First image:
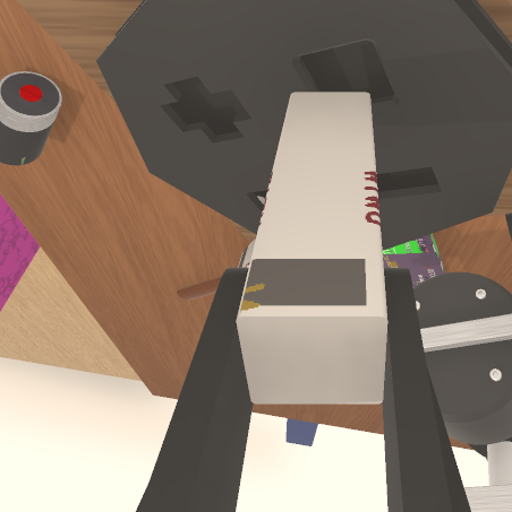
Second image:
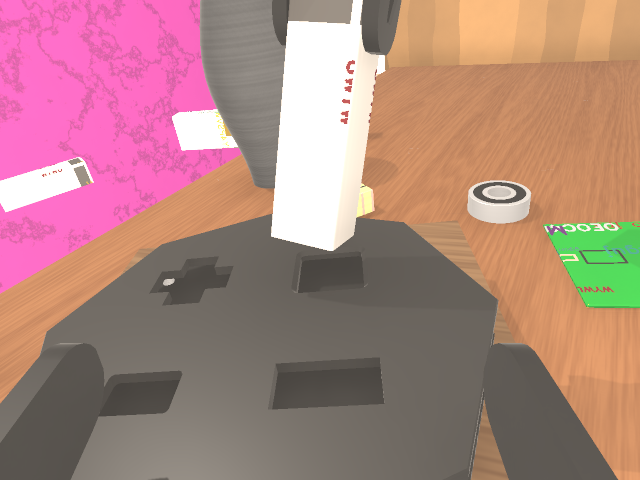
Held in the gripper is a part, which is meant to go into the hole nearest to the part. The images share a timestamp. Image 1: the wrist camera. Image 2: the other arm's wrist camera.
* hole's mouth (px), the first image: (347, 81)
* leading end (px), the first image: (331, 127)
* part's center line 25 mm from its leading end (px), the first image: (327, 177)
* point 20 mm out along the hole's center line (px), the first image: (337, 129)
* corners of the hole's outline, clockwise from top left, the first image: (295, 60), (370, 42), (396, 102), (327, 115)
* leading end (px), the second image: (313, 235)
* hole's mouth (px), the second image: (330, 267)
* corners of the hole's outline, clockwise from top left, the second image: (300, 252), (361, 247), (364, 285), (295, 290)
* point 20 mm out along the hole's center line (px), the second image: (323, 220)
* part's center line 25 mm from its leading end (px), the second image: (322, 162)
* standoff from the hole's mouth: 15.9 mm
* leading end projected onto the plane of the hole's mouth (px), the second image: (319, 272)
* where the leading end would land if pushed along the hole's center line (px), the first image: (339, 90)

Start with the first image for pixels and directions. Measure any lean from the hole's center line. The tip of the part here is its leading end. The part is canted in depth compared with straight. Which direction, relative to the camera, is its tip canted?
Away from the camera

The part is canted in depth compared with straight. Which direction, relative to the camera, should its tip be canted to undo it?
Toward the camera

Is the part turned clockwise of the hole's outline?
Yes.

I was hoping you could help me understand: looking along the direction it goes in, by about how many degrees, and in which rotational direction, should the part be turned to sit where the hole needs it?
20° counterclockwise

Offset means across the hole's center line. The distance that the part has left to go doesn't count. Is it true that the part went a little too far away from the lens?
Yes

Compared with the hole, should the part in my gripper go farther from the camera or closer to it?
It should go closer to the camera.
